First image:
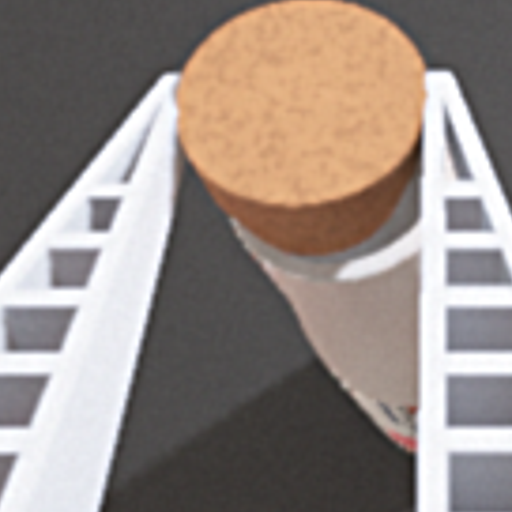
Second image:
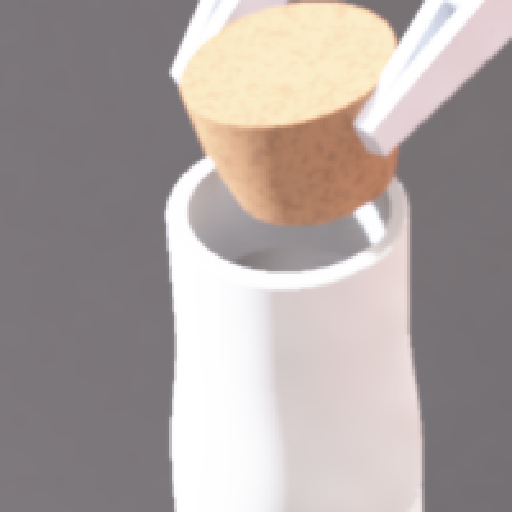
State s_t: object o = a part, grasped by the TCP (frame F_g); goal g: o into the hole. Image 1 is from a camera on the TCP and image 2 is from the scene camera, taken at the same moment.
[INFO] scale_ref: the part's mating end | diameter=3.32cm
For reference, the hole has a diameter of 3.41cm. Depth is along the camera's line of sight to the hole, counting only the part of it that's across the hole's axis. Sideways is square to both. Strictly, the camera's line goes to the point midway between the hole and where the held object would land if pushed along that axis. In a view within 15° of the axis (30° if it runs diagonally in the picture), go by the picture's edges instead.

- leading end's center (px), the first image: (318, 179)
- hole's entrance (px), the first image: (341, 166)
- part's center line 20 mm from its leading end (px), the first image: (304, 105)
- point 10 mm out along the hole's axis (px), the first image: (326, 137)
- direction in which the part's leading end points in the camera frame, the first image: [0.00, 0.58, 0.82]
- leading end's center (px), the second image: (316, 175)
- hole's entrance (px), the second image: (288, 207)
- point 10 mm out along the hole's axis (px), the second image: (286, 160)
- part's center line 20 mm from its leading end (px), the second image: (291, 76)
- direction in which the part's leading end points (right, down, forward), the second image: [0.14, 0.76, 0.64]
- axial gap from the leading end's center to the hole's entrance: 5.0 mm
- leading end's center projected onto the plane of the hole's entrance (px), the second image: (316, 199)
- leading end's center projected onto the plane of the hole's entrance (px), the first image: (326, 193)
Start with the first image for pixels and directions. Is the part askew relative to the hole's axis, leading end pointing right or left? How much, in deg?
left, 11 deg
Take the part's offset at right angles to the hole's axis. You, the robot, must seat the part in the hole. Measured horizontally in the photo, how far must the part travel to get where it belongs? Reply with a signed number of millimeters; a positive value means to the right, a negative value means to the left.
+4.3 mm
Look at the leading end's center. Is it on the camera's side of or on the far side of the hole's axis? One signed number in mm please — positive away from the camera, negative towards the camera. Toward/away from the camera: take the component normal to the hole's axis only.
-2.9
